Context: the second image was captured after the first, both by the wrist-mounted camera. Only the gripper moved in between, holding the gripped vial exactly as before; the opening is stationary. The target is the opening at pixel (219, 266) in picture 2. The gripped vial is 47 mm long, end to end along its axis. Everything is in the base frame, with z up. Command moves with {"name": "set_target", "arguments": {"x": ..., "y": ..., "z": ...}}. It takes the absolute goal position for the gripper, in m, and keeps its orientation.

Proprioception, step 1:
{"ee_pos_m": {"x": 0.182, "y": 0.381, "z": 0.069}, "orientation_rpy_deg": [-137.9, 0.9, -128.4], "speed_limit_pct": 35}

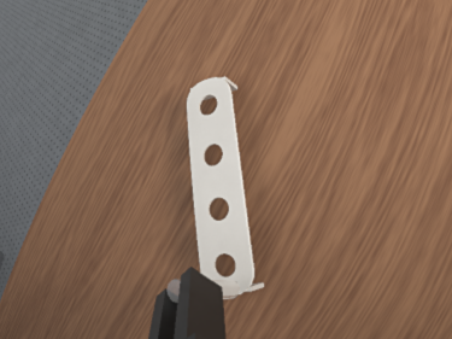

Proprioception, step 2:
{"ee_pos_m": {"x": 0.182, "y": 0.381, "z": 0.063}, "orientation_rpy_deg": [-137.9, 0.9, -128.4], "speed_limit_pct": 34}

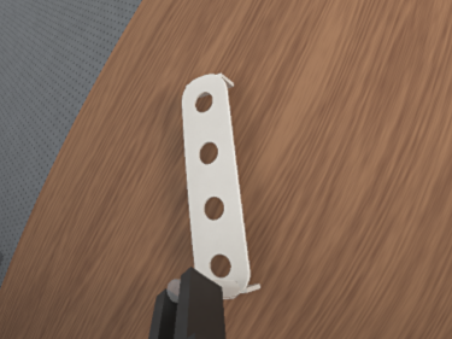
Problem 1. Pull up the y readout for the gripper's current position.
0.381 m
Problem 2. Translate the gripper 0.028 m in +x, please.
{"name": "set_target", "arguments": {"x": 0.210, "y": 0.381, "z": 0.063}}
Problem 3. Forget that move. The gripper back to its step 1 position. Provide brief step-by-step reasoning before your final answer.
Now at {"x": 0.182, "y": 0.381, "z": 0.063}
Move by {"x": 0.000, "y": 0.000, "z": 0.006}
x: 0.182 + 0.000 = 0.182
y: 0.381 + 0.000 = 0.381
z: 0.063 + 0.006 = 0.069
=> {"name": "set_target", "arguments": {"x": 0.182, "y": 0.381, "z": 0.069}}
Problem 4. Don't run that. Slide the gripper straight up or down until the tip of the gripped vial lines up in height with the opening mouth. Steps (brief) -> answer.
Now at {"x": 0.182, "y": 0.381, "z": 0.063}
Move by {"x": 0.000, "y": 0.000, "z": -0.005}
x: 0.182 + 0.000 = 0.182
y: 0.381 + 0.000 = 0.381
z: 0.063 - 0.005 = 0.058
=> {"name": "set_target", "arguments": {"x": 0.182, "y": 0.381, "z": 0.058}}
